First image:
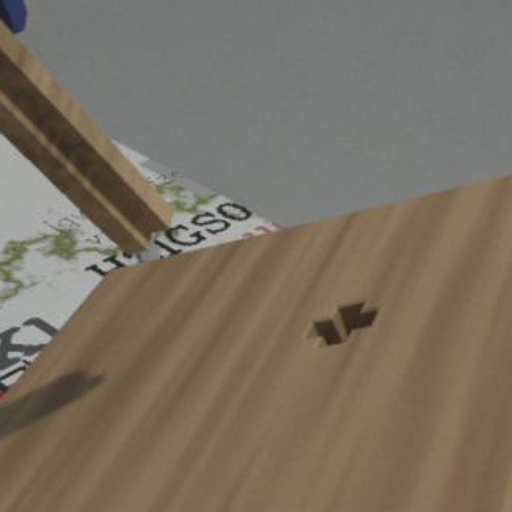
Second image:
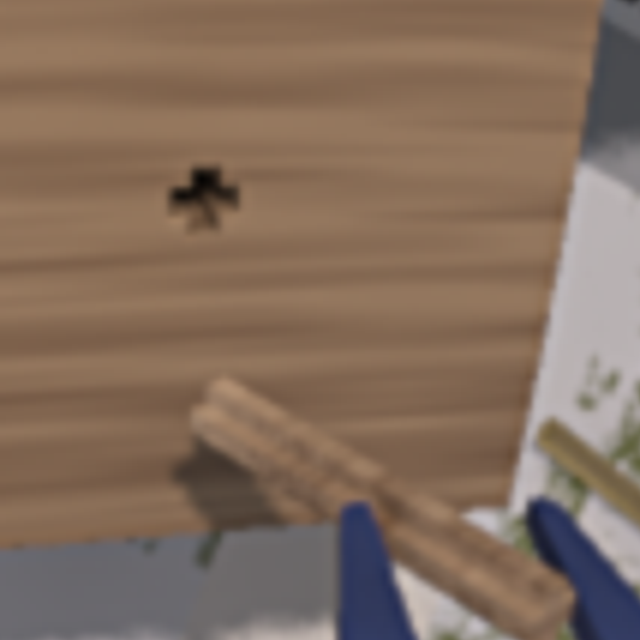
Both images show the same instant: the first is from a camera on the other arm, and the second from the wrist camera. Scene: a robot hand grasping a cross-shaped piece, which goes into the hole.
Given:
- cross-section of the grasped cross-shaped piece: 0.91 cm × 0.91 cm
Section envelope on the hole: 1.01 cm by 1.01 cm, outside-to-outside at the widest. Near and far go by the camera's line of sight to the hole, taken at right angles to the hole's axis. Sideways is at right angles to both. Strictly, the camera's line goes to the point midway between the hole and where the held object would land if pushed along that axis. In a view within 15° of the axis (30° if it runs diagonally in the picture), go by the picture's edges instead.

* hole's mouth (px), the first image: (340, 323)
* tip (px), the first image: (142, 225)
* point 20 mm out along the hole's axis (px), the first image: (280, 195)
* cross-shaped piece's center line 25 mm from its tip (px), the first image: (26, 105)
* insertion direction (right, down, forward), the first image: [0.33, 0.81, 0.48]
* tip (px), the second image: (216, 410)
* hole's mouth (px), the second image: (205, 201)
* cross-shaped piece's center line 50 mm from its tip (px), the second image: (491, 579)
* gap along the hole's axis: 20 mm
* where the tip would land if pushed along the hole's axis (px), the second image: (181, 342)
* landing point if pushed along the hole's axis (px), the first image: (206, 343)
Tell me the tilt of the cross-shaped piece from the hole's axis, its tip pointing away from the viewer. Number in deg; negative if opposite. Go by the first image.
+24
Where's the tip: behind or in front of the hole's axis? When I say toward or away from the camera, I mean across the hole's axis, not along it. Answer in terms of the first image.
behind
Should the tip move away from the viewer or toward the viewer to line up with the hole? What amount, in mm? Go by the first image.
toward, 14 mm
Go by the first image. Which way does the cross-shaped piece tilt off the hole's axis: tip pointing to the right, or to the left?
right
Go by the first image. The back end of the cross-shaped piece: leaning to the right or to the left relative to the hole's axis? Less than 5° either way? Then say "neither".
left
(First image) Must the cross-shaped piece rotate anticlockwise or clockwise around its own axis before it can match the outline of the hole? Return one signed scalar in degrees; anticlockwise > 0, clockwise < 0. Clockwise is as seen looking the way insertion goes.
-2
